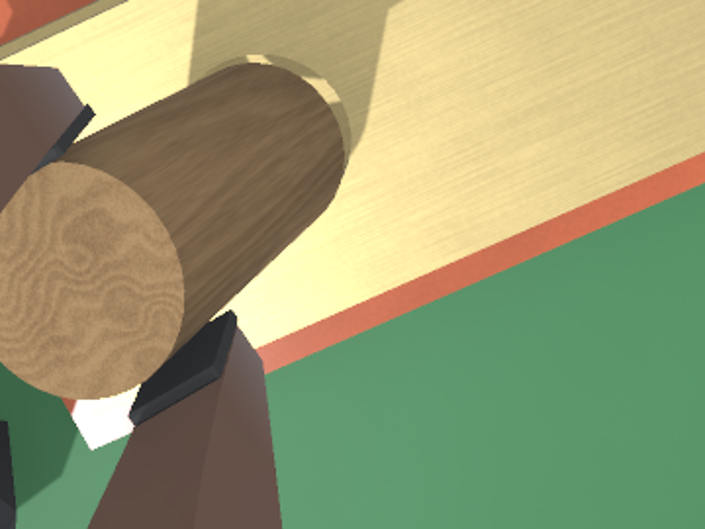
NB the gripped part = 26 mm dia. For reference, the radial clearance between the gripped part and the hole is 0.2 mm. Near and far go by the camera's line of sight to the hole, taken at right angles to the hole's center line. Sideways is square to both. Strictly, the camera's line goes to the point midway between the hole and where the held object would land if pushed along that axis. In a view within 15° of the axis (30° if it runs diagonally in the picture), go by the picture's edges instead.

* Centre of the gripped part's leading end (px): [258, 150]
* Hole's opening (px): [262, 139]
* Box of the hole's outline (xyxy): [174, 54, 351, 223]
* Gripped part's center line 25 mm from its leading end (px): [188, 200]
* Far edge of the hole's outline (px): [233, 217]
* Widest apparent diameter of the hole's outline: 177 px
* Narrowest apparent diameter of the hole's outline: 167 px
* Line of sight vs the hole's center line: 19°
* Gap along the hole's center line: 0.0051 m
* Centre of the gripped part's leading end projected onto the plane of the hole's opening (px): [263, 139]
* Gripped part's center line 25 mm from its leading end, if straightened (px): [235, 214]
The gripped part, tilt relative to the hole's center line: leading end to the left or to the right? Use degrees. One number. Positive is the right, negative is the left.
14
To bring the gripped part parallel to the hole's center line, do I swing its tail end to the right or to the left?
Right
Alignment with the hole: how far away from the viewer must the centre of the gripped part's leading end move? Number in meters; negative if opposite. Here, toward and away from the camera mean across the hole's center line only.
0.0000
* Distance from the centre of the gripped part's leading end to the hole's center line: 0.0000 m
